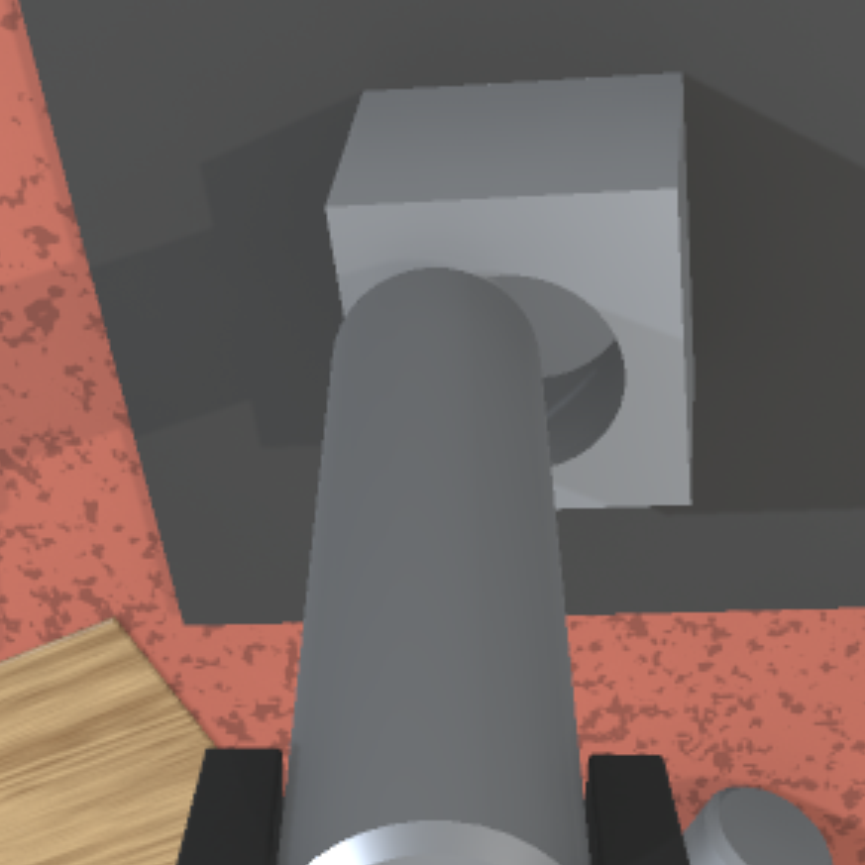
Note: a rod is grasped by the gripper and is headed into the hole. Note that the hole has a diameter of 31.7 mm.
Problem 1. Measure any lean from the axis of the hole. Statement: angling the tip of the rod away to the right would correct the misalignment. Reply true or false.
true
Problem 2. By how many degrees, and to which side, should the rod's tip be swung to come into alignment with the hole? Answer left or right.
5 degrees, right
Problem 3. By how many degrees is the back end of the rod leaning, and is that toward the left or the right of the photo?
5°, toward the right.
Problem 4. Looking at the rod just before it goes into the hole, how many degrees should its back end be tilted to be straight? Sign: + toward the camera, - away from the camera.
-8°
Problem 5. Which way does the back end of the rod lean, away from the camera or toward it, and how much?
Toward the camera, 8 degrees.
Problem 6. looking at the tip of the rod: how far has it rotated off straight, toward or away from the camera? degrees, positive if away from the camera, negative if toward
+8°
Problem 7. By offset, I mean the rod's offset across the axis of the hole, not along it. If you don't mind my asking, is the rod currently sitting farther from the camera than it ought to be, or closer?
closer
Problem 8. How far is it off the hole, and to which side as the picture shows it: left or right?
11 mm to the left
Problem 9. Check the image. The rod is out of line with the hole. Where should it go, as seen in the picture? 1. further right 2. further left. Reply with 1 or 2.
1
